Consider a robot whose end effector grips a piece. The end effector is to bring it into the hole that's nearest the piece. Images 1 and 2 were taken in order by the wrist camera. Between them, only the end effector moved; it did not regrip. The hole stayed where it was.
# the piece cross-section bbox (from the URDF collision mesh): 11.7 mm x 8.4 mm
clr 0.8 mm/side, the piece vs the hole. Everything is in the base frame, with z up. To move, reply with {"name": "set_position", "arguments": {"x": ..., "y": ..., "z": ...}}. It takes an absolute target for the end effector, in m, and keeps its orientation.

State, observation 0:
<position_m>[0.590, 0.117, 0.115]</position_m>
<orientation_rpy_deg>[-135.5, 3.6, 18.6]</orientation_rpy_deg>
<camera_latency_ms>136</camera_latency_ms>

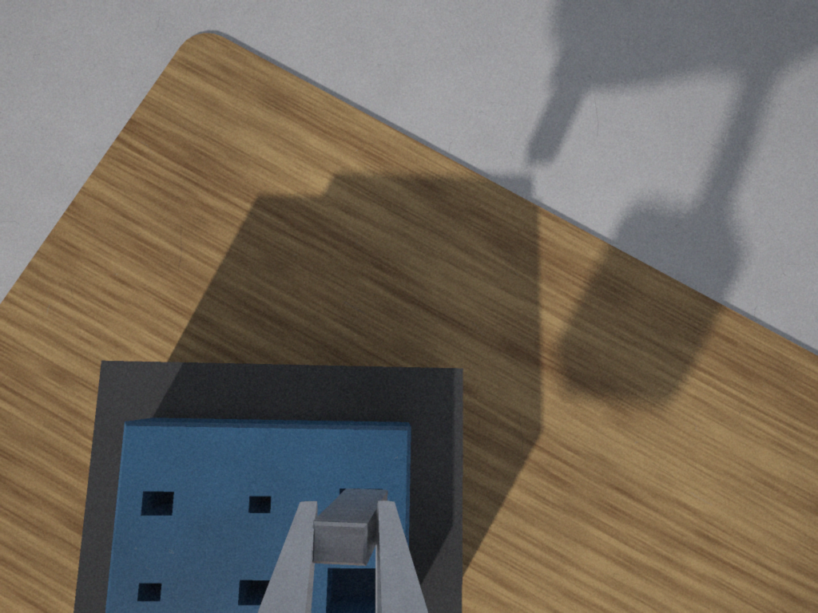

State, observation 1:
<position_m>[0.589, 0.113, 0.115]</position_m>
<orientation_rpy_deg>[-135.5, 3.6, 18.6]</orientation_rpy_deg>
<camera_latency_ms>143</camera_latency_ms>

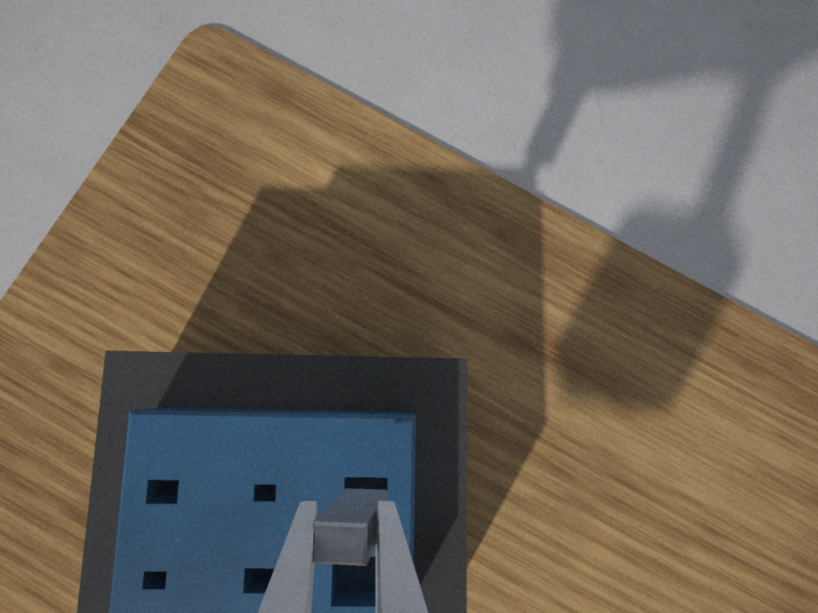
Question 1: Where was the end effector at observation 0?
[0.590, 0.117, 0.115]
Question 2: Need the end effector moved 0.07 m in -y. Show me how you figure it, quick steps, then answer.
Now at [0.589, 0.113, 0.115]
Move by [0.000, -0.070, 0.000]
x: 0.589 + 0.000 = 0.589
y: 0.113 - 0.070 = 0.043
z: 0.115 + 0.000 = 0.115
=> {"name": "set_position", "arguments": {"x": 0.589, "y": 0.043, "z": 0.115}}
